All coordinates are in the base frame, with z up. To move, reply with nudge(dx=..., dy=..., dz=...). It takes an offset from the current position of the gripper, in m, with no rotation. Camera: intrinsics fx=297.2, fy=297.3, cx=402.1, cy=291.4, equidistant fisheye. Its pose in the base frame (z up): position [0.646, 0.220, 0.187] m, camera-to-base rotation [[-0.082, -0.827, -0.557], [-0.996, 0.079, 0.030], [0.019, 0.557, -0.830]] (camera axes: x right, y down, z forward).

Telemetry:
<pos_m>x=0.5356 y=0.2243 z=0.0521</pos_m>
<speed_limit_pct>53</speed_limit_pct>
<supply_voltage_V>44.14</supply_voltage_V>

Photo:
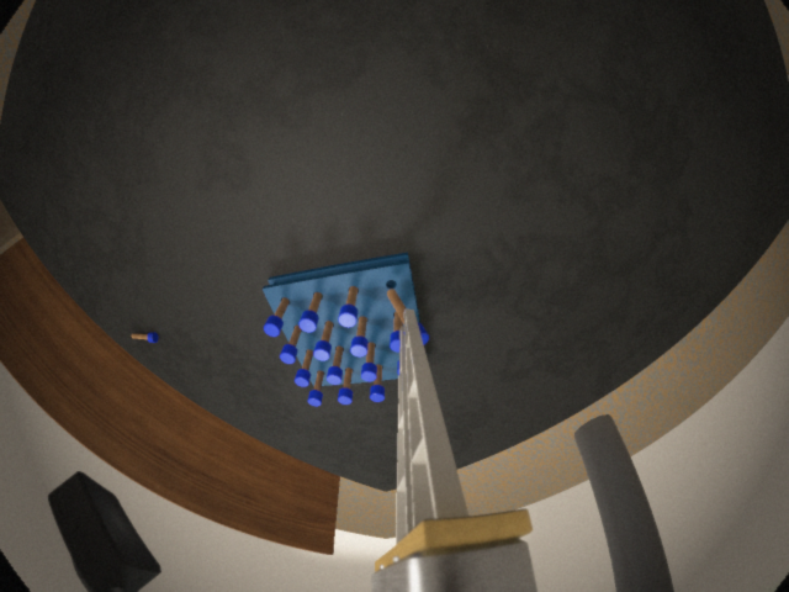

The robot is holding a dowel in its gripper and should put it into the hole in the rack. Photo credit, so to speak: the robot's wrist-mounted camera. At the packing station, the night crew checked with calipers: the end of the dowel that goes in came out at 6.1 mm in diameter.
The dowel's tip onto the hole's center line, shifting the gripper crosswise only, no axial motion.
nudge(dx=-0.0009, dy=0.0000, dz=0.0000)
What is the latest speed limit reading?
53%
